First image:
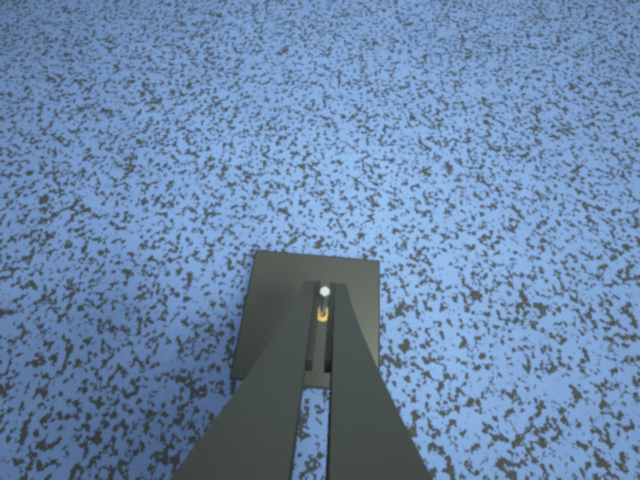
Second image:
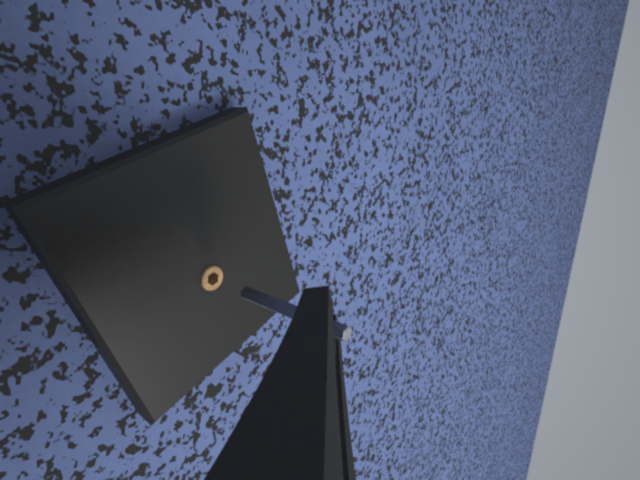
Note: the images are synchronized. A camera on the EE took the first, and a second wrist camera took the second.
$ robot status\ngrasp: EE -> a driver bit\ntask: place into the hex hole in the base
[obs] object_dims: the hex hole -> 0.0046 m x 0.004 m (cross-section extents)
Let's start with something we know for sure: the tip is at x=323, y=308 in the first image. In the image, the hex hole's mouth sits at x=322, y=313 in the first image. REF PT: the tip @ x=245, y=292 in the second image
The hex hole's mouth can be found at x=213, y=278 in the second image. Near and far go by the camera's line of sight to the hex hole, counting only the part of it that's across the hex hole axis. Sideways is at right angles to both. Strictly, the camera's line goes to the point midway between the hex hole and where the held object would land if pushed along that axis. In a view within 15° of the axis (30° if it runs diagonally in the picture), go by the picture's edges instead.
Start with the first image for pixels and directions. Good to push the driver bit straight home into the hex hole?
Yes. It's lined up and straight, so slide it straight in.
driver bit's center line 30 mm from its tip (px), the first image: x=324, y=296
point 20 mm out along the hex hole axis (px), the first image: x=322, y=307
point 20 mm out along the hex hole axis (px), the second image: x=253, y=294
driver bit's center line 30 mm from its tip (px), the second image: x=320, y=322
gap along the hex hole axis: 16.3 mm
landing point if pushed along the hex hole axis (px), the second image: x=213, y=279
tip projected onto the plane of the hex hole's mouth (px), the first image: x=322, y=313
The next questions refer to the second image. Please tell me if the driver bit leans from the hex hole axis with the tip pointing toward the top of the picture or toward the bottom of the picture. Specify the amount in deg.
0 deg
